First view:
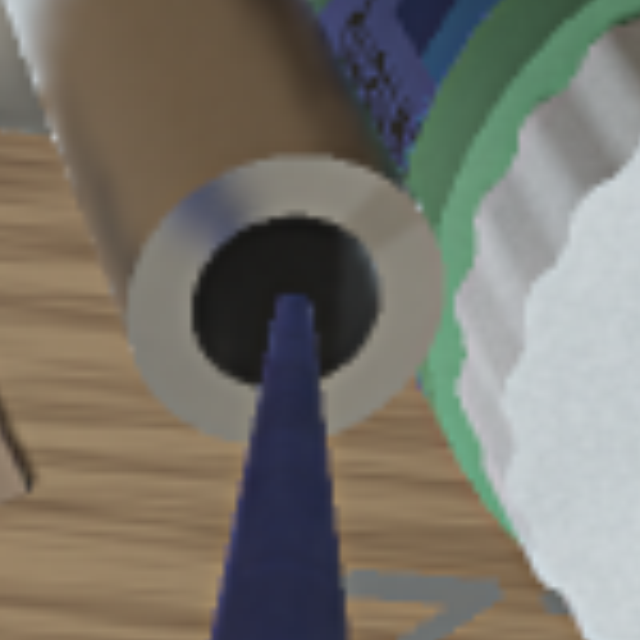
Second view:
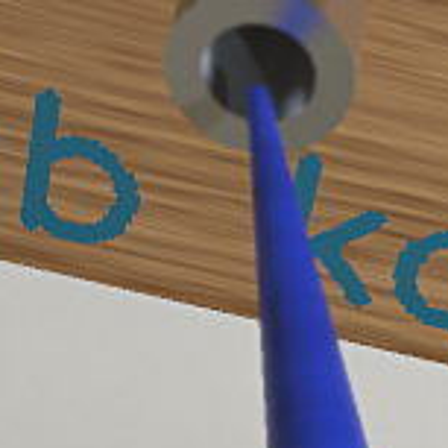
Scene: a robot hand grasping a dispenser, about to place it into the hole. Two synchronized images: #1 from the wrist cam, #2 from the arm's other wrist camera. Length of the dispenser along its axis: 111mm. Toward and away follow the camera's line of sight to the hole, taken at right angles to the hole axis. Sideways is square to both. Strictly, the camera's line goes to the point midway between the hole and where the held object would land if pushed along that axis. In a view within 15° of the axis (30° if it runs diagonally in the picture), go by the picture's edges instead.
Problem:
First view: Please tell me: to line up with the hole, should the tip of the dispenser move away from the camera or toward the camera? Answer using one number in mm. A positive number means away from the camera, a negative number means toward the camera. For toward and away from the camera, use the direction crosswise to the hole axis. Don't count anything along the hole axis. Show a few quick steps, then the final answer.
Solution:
The first view: tip at (294, 309), hole at (286, 303)
The second view: tip at (257, 94), hole at (259, 73)
Let g be the gap along the axis, d the offset away from the first view's camera, and s the offset to the right in the first view
s ≈ 0.2 mm
In the first view it looks 0.4 mm out along the axis: 0.49 g + 0.87 d = 0.4
In the second view it looks 1.6 mm out along the axis: 0.56 g - 0.69 d + 0.45 s = 1.6
Solving: g = 1.9 mm, d = -0.6 mm
Final answer: 0.6

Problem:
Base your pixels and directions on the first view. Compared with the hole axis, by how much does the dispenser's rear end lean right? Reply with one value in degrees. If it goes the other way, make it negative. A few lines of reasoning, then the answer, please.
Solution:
Tip at (294, 309)
20 mm back along its center line: (285, 516)
If it were straight, that would be at (390, 523)
The difference has a component of 92.7 px left
At about 23.75 px/mm, that's 92.7 / 23.75 = 3.9 mm
Its rear end leans asin(3.9 / 20) = 11° that way, so its tip points right
Final answer: -11

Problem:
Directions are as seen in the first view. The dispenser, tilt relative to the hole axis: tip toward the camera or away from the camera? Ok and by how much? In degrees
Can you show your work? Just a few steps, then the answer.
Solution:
Tip at (294, 309)
20 mm back along its center line: (285, 516)
If it were straight, that would be at (390, 523)
The difference has a component of 42.2 px toward the camera
At about 20.01 px/mm, that's 42.2 / 20.01 = 2.1 mm
Its rear end leans asin(2.1 / 20) = 6° that way, so its tip points away from the camera
Final answer: away, 6 deg
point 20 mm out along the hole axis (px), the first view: (380, 513)
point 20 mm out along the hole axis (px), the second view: (226, 227)
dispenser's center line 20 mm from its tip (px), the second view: (284, 256)
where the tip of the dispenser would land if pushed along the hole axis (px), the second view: (259, 81)
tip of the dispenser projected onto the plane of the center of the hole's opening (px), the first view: (285, 290)
